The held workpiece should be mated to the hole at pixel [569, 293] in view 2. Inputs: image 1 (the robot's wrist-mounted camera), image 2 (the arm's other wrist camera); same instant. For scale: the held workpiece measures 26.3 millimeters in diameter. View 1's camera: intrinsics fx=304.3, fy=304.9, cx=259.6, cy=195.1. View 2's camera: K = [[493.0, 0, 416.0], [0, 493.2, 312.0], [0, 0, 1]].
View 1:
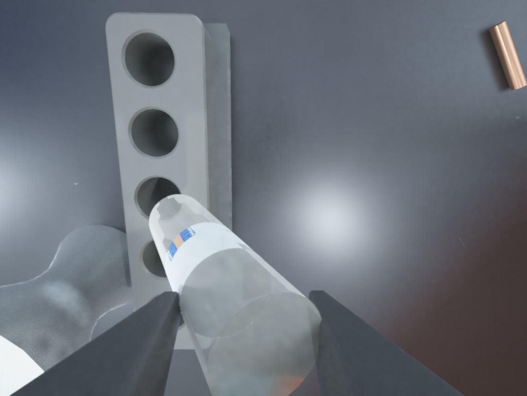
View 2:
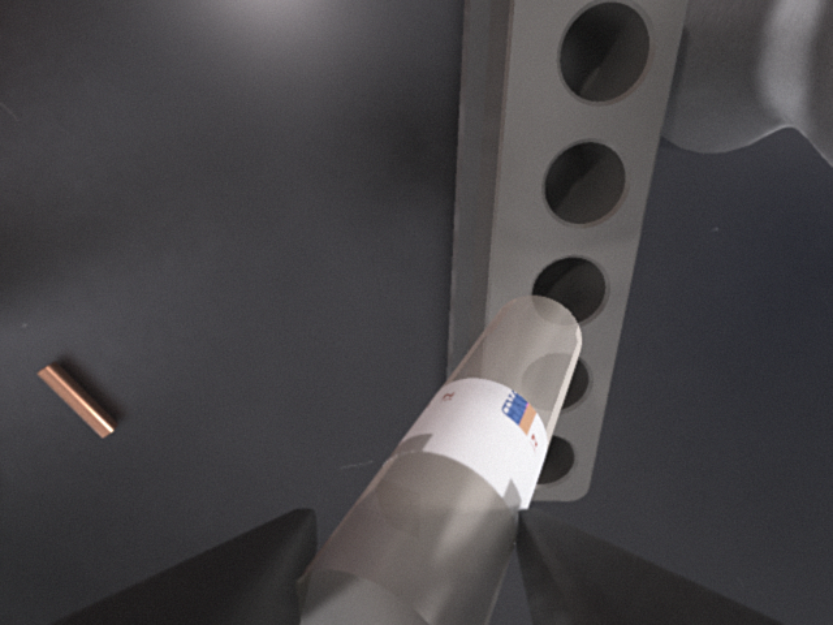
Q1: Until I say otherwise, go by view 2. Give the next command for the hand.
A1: Tilt the held workpiece's tail end 25° right, pivoting on its tip. Move the held workpiece 20.2 mm right and 0.9 mm down in the image. Then slide it straight in.
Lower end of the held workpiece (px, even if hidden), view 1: [177, 220]
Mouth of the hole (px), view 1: [158, 199]
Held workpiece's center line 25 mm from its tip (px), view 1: [188, 236]
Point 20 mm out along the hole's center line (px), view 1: [147, 209]
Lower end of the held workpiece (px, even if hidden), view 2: [536, 335]
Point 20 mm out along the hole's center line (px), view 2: [586, 316]
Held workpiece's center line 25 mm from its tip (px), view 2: [514, 376]
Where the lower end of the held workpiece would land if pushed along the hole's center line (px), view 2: [514, 291]
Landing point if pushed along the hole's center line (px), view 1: [192, 200]
